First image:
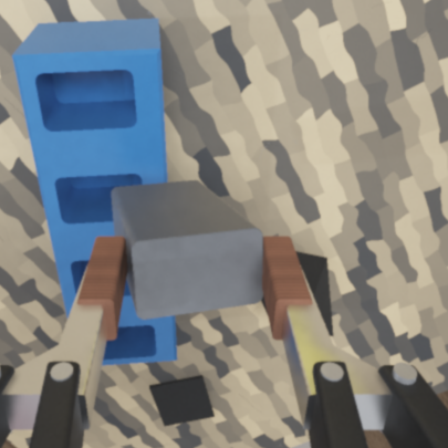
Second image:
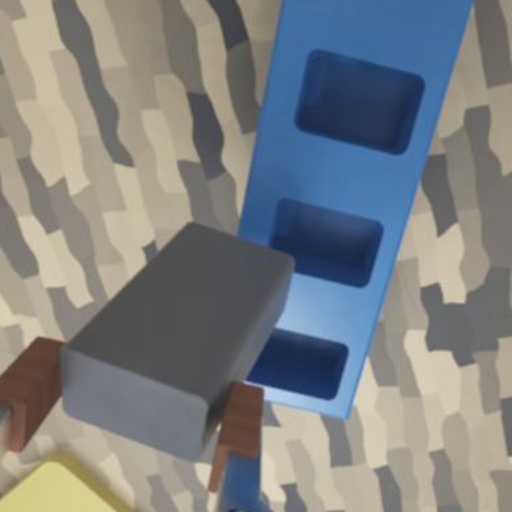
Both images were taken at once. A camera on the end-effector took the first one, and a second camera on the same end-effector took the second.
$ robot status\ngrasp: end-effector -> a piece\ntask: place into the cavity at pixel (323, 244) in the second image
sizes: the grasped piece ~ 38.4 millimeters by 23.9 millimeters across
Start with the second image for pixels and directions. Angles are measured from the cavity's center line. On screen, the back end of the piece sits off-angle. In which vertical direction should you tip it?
Up
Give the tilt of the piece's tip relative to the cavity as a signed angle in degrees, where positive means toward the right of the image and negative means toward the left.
+13°
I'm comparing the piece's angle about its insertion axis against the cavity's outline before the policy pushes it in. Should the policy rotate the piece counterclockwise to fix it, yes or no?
Yes.
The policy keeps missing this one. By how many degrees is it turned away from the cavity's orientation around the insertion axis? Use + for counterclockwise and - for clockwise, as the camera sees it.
-2°
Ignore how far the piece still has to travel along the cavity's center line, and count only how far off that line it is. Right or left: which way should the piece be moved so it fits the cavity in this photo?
right
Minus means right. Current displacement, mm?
29 mm
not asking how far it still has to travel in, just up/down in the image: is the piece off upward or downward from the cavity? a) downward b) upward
a
